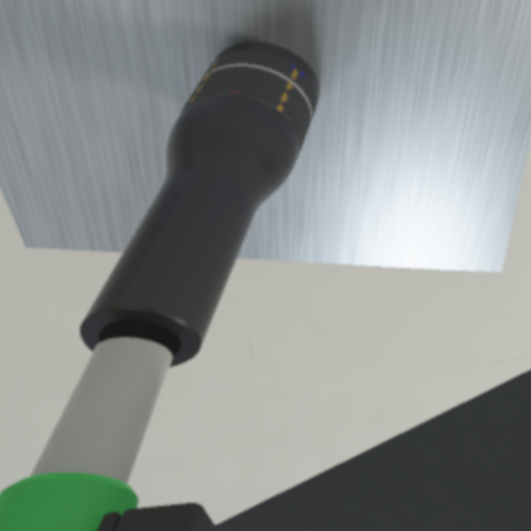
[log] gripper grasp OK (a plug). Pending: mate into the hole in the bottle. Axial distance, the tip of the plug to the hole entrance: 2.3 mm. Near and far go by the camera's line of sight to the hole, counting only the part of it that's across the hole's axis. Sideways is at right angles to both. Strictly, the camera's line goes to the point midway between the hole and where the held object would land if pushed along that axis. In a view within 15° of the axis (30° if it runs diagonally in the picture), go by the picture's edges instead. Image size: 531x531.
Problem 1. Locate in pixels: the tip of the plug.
(134, 354)

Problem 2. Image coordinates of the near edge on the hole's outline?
(150, 321)

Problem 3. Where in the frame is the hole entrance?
(140, 341)

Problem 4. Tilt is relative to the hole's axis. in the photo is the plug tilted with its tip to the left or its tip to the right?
left

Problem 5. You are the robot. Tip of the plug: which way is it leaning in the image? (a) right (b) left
b

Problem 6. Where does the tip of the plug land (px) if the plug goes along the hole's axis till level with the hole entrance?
(140, 341)

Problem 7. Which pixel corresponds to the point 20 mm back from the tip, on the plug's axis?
(71, 499)

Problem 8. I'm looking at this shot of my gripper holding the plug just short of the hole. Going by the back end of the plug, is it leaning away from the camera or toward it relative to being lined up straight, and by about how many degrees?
Away from the camera, 4°

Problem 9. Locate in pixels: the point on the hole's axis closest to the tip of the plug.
(134, 354)

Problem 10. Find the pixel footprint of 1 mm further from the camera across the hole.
3.7

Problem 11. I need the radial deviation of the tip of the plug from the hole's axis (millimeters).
0 mm
